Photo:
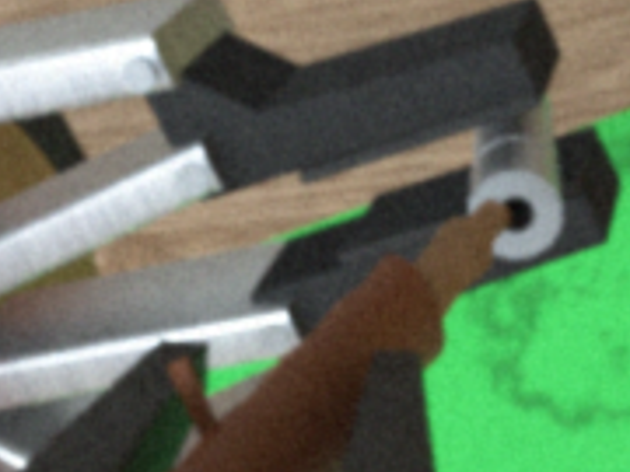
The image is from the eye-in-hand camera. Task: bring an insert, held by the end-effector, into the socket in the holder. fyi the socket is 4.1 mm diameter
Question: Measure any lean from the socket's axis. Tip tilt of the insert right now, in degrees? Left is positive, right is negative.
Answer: -19.2°
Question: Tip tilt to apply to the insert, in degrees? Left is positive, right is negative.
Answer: +19.2°
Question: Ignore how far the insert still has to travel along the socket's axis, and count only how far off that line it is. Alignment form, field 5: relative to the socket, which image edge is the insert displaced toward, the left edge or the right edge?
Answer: Left edge
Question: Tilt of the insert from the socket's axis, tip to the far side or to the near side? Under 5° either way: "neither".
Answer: neither
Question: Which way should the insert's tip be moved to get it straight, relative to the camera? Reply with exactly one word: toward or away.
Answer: toward
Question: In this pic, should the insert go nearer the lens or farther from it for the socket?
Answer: Farther
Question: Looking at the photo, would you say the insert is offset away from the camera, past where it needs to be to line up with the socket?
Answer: No
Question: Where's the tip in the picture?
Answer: (493, 215)
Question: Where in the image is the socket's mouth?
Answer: (515, 214)
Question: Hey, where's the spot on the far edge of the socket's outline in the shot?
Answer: (515, 232)
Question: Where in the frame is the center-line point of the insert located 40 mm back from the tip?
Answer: (308, 422)
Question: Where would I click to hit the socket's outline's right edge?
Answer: (534, 214)
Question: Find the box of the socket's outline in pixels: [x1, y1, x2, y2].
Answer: [496, 197, 534, 232]
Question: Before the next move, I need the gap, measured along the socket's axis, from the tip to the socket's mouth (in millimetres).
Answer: 8.3 mm
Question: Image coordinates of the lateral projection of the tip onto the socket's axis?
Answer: (516, 249)
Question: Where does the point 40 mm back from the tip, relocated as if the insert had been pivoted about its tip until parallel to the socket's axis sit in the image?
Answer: (488, 456)
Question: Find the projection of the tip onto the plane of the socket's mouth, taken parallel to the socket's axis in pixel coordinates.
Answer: (494, 182)
